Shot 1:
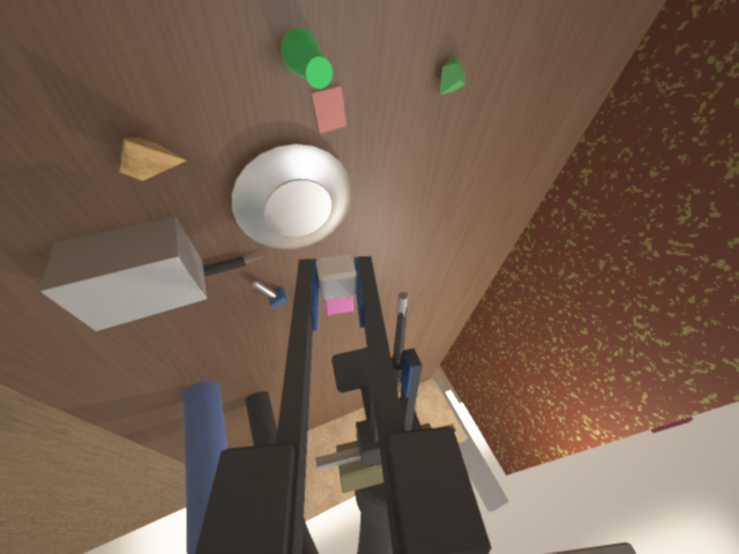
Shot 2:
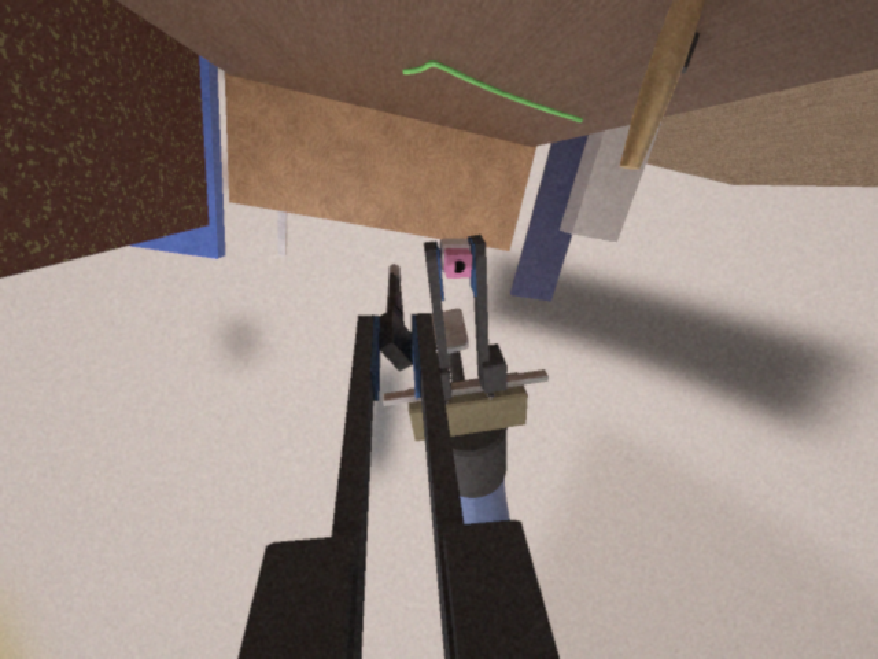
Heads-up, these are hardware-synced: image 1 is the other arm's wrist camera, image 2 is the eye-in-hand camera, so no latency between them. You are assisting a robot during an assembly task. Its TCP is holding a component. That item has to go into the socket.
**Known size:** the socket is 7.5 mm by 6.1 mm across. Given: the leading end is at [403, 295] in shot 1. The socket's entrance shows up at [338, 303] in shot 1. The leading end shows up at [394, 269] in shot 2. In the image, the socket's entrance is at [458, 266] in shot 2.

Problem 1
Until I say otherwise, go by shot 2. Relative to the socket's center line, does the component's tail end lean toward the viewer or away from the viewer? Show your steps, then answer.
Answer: Leading end at [394, 269]
50 mm back along its center line: [395, 326]
If it were straight, that would be at [394, 319]
The difference has a component of 7.4 px away from the viewer
At about 2.09 px/mm, that's 7.4 / 2.09 = 3.5 mm
Its tail end leans asin(3.5 / 50) = 4° that way, so its leading end points toward the viewer
Answer: away
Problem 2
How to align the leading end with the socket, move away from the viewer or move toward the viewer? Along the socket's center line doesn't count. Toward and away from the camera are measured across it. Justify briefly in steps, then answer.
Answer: Shot 2: leading end at [394, 269], socket at [458, 266]
Shot 1: leading end at [403, 295], socket at [338, 303]
Let g be the gap along the axis, d the offset away from shot 2's camera, and s the offset to the right in shot 2
s ≈ -33.8 mm
In shot 2 it looks -11.4 mm out along the axis: 0.42 g + 0.89 d + 0.19 s = -11.4
In shot 1 it looks -1.7 mm out along the axis: 0.72 g + 0.69 d - 0.05 s = -1.7
Solving: g = 1.2 mm, d = -6.2 mm
Answer: away
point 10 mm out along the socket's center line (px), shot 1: [338, 317]
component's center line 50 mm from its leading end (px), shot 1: [397, 358]
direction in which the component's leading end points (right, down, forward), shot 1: [0.01, -0.80, -0.59]
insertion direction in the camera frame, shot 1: [0.02, -0.76, -0.65]
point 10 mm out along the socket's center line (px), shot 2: [461, 274]
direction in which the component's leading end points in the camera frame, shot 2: [-0.11, -0.62, 0.78]
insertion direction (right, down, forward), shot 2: [-0.10, -0.57, 0.82]
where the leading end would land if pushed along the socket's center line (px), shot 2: [394, 268]
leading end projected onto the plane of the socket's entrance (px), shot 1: [404, 293]
